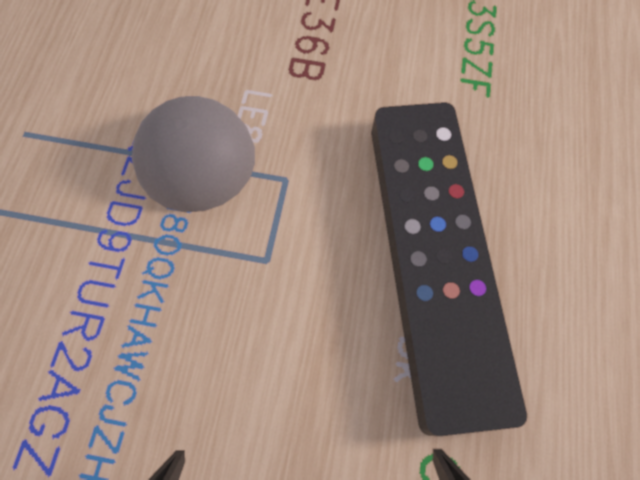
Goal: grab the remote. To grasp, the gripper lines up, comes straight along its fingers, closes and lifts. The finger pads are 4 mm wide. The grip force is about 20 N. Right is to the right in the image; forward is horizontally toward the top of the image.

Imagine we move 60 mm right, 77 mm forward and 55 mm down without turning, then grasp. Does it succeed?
Yes
